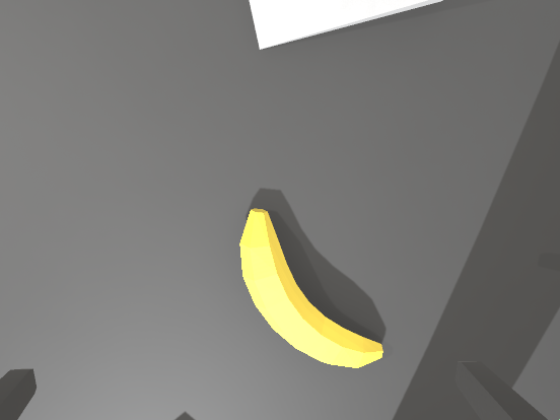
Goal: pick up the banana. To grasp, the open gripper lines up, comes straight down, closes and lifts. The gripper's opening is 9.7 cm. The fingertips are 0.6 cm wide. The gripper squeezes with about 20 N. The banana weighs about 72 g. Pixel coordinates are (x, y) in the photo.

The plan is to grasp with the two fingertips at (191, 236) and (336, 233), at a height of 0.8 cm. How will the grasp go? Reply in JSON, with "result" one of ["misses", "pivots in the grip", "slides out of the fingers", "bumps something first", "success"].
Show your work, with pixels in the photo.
Way in: clear.
The fingers overlap it by 1.4 cm from their tips.
Width at the pads: 2.3 cm
Once gripped, the pads press on it about 20° from head-on.
Weight: about 72 g
Center of mass: (298, 309), 5.7 cm horizontally from the middle of where it's gripped
The pads can hold that.
Answer: {"result": "success"}
